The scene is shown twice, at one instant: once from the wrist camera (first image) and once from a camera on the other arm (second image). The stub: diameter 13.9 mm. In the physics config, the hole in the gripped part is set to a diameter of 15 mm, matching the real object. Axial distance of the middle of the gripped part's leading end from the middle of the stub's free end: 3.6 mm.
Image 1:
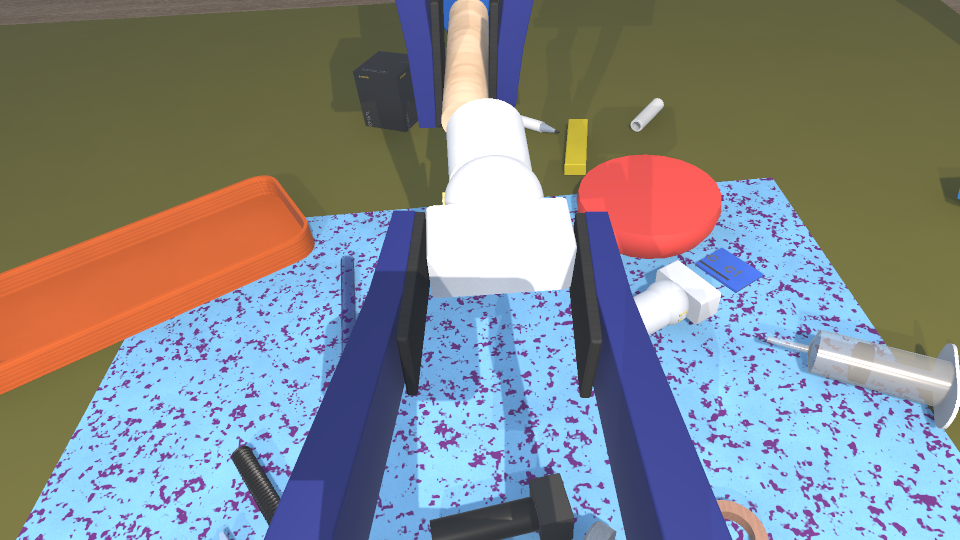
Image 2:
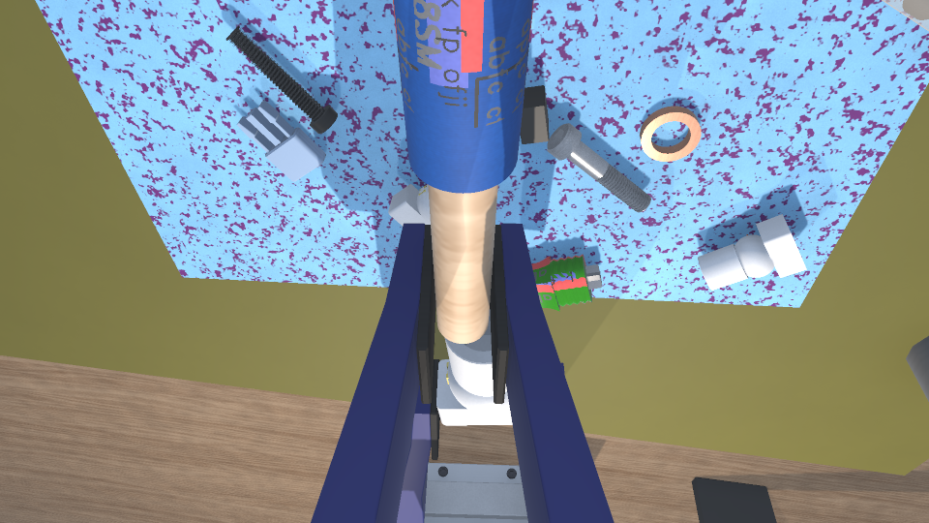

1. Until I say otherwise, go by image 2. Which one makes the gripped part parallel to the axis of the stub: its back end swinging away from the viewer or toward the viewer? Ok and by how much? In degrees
1 degree toward

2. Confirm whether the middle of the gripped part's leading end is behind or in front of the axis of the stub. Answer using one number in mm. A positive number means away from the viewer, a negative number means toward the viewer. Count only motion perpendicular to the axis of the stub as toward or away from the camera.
0.5

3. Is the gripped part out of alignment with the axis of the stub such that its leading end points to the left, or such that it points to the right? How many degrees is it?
4 degrees left

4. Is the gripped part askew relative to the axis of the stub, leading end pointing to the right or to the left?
Left
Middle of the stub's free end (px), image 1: (465, 121)
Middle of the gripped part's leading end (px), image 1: (485, 130)
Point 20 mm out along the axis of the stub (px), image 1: (463, 167)
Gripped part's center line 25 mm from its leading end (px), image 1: (492, 191)
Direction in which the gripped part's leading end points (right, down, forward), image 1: [-0.07, -0.79, 0.61]
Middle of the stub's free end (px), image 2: (462, 321)
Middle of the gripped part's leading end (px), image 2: (484, 326)
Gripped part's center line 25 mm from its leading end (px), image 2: (487, 366)
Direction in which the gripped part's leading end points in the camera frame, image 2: [-0.07, -0.58, -0.81]
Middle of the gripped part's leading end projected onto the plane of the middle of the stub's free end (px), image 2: (484, 320)
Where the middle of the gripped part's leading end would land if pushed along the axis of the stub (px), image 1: (485, 122)

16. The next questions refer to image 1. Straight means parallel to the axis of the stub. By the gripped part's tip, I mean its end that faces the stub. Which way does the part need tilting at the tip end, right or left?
Right

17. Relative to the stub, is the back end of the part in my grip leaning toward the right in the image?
Yes
